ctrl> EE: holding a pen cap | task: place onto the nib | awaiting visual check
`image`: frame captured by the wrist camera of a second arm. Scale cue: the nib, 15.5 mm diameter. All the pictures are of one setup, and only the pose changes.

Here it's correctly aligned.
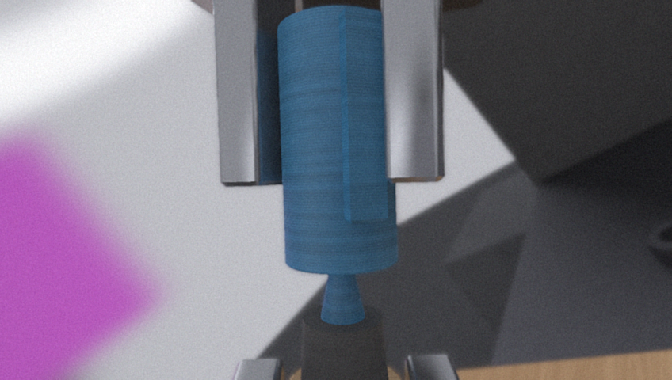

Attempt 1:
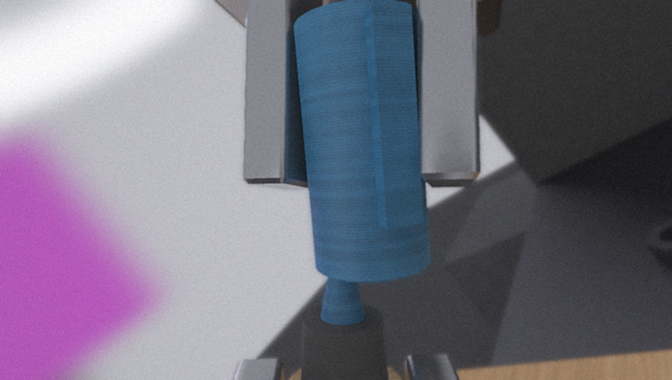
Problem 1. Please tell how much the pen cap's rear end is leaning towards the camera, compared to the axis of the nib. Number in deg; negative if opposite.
4

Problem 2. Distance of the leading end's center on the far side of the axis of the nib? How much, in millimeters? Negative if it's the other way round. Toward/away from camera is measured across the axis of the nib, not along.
-0.8

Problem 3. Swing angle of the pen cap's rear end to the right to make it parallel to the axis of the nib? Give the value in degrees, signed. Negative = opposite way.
3

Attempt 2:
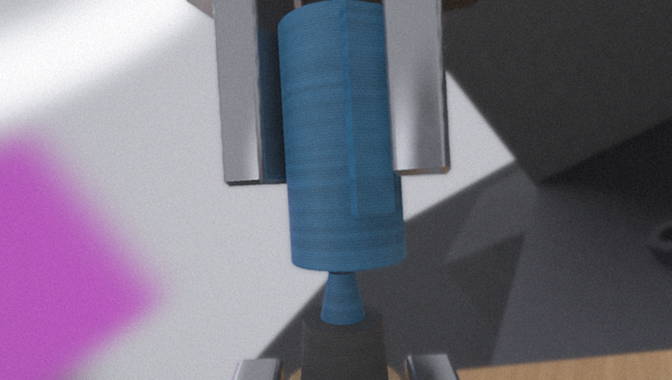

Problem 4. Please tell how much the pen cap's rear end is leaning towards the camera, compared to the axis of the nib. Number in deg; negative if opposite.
-1

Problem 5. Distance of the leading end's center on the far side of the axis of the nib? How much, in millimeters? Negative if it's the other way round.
-1.0

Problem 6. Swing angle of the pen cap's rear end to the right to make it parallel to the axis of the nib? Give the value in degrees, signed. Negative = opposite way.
2

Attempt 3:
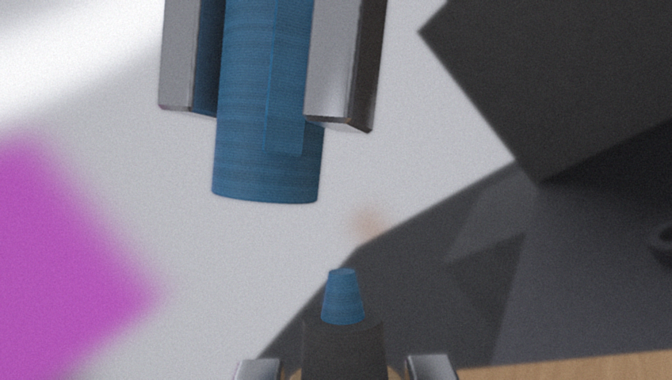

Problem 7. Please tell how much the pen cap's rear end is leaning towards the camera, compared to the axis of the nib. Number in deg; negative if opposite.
3

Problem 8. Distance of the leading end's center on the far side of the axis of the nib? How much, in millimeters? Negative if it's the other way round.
5.8

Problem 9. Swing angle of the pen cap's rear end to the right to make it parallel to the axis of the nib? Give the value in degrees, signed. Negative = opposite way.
-8

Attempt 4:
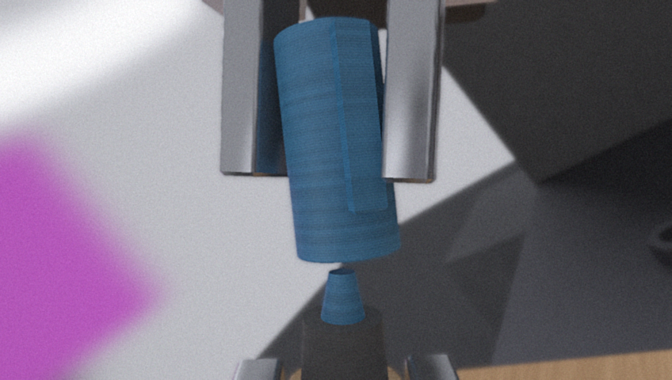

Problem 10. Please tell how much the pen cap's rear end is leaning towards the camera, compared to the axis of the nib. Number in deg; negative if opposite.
0

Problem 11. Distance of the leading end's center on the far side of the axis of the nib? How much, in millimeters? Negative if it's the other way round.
5.0

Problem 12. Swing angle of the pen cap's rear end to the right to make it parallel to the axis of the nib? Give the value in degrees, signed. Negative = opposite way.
4

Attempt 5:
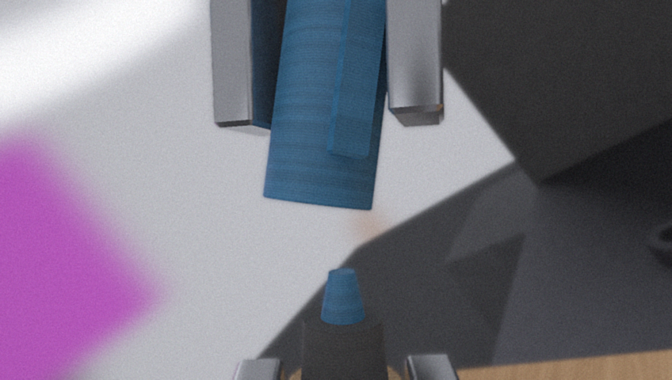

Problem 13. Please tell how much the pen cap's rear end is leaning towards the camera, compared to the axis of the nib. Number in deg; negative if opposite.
-3

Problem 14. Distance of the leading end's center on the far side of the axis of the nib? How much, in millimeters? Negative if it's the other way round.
1.6

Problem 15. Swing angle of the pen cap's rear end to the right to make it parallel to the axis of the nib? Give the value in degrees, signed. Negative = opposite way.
-9

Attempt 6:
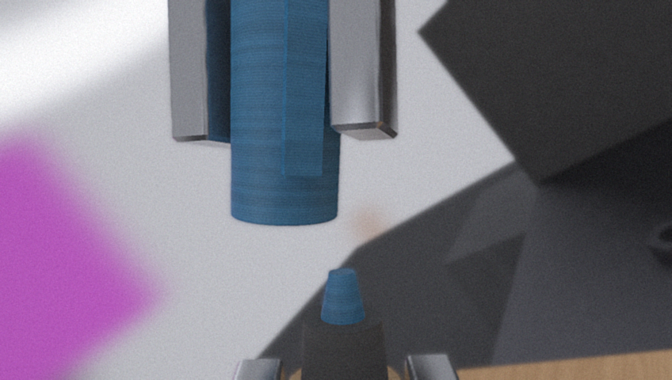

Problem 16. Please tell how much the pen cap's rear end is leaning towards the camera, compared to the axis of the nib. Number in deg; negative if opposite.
6

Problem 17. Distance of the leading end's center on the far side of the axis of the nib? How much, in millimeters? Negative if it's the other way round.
4.5

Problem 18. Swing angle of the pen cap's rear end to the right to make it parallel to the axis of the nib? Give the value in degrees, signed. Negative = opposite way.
-4
